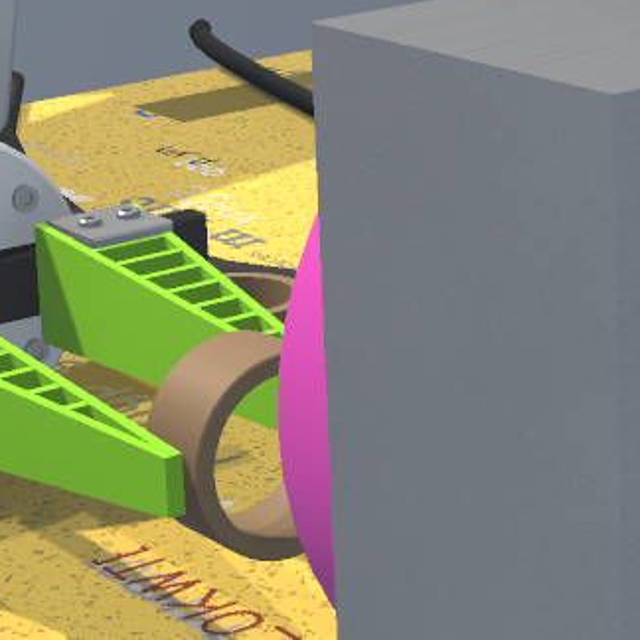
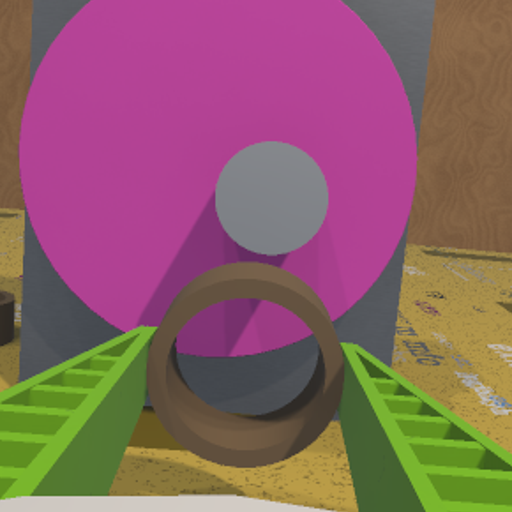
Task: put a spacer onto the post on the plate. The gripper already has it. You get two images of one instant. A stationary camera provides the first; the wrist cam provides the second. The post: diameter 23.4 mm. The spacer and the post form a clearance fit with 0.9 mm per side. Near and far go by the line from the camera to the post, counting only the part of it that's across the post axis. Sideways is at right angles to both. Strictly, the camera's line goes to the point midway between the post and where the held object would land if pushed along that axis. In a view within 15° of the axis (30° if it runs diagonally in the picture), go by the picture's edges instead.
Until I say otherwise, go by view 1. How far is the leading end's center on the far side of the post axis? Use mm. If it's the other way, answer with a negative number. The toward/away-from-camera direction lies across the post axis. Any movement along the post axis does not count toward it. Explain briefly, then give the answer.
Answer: Leading end at (287, 457), post at (377, 342)
Gap along the axis ≈ 26.5 mm
Pushed straight on, it lands at (397, 511)
Its miss has a component of 87.0 px further from the camera
Scale that way ≈ 5.72 px/mm
Offset = 87.0 / 5.72 = 15.2 mm
Answer: 15.2
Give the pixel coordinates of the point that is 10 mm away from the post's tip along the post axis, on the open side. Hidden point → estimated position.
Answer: (333, 324)
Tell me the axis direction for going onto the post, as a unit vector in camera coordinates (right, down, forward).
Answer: [0.50, 0.16, -0.85]
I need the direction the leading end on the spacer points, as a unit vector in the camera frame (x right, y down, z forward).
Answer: [0.51, 0.14, -0.85]
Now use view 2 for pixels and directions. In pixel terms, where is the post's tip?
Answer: (271, 198)
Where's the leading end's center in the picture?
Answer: (247, 348)
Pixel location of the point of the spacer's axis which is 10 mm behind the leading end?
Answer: (246, 366)
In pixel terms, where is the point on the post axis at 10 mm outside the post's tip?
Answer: (272, 202)
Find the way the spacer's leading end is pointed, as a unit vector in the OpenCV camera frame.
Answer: [-0.03, -0.19, 0.98]
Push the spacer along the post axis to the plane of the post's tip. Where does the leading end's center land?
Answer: (250, 314)
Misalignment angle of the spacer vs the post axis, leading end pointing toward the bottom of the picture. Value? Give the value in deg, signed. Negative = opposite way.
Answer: -1
